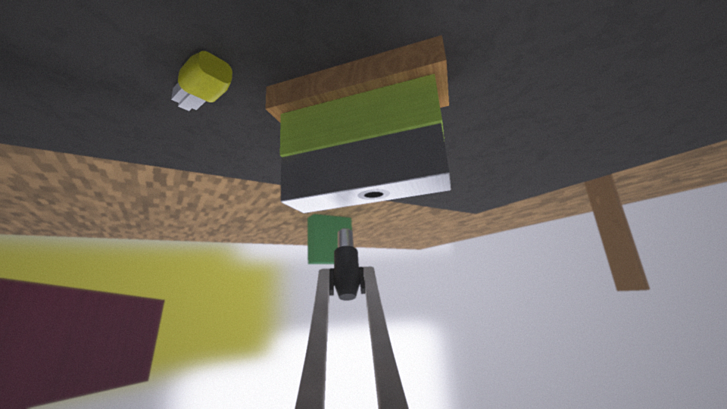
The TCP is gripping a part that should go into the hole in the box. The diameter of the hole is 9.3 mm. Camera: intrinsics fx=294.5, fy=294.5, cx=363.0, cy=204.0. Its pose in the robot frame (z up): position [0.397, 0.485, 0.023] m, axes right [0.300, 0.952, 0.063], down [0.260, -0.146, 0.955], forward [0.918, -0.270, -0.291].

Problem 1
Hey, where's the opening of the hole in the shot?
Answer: [373, 194]
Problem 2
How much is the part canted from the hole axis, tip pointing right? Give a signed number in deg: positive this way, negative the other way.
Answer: 0
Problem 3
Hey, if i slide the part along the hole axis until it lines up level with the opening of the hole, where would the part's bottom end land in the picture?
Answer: [344, 218]
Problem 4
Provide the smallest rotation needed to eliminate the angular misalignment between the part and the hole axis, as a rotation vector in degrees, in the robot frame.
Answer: [7, 21, 0]
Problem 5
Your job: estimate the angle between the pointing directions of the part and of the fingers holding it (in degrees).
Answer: 24 deg
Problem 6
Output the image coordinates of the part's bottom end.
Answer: [345, 231]
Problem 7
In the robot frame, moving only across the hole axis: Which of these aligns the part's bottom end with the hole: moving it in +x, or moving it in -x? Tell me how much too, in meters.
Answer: -x, 0.0333 m
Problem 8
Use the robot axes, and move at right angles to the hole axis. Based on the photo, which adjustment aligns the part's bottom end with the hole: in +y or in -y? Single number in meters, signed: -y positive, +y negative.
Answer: -0.0274
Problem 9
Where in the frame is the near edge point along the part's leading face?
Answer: [344, 228]
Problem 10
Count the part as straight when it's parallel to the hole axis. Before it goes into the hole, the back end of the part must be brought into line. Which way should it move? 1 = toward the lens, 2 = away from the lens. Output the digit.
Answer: 2
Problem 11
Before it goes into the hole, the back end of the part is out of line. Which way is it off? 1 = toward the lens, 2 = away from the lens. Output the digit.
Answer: 1
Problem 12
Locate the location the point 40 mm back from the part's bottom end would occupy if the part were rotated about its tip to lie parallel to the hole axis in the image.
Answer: [348, 302]
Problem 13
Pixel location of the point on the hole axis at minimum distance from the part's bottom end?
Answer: [375, 211]
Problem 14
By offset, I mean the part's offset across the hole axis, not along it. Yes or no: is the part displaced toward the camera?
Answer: No
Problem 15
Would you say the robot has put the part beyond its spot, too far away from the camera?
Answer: Yes
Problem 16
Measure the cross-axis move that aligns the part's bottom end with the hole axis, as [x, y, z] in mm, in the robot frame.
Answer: [-33.3, 27.4, 0.0]
